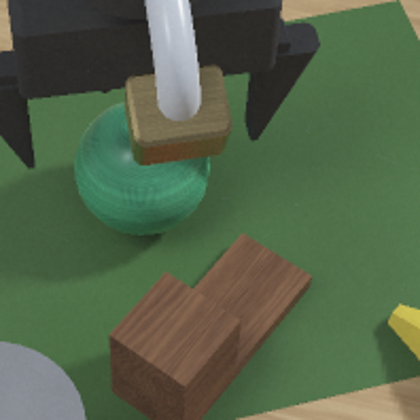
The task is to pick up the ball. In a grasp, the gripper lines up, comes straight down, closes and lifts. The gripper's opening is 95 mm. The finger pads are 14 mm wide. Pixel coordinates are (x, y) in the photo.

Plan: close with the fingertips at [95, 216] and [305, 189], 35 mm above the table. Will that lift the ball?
No
